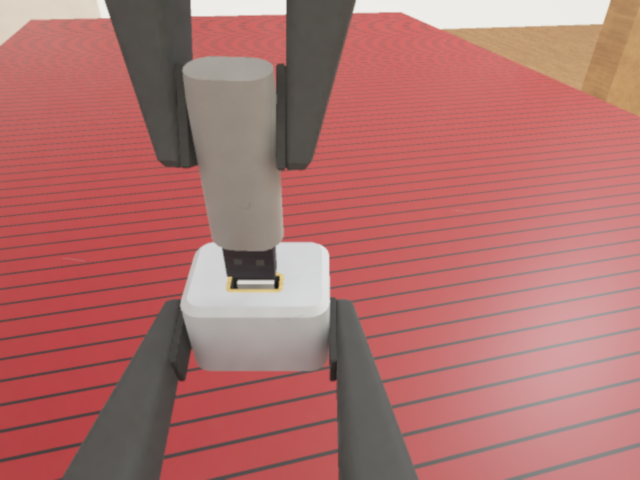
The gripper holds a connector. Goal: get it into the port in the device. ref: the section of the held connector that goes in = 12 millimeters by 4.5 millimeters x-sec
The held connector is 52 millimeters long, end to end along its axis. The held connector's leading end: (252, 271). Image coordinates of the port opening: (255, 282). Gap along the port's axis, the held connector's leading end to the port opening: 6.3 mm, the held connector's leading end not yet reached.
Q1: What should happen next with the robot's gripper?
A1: Tilt the connector's back end 3° further from the camera, pivoting on its tip. Twist it 2° anticlockwise, as seen from its back end. Shift the connector 3 mm further from the camera. Then push it straight in.
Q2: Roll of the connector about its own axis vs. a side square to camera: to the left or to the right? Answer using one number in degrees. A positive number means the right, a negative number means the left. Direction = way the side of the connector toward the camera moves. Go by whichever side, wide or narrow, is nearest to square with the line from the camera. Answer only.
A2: -13
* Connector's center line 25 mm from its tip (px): (242, 191)
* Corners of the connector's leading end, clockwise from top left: (229, 264), (277, 266), (275, 279), (226, 277)
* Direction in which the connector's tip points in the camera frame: [-0.01, 0.73, 0.68]
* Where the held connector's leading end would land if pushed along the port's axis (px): (254, 289)
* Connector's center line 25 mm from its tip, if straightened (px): (241, 187)
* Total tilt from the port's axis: 3°
